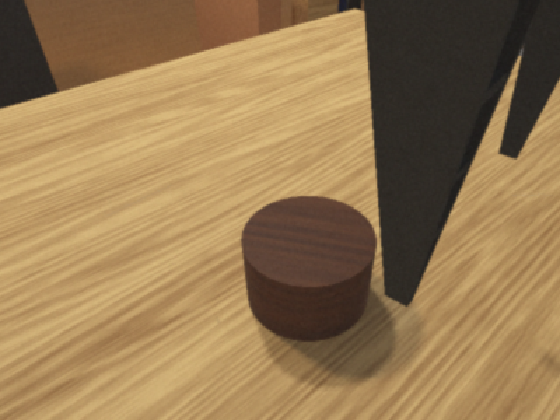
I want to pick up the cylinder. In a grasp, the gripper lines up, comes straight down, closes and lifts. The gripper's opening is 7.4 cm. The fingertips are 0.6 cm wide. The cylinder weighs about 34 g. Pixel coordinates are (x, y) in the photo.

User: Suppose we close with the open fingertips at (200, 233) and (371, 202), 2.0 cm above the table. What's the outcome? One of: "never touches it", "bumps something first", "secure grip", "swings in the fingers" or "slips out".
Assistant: slips out
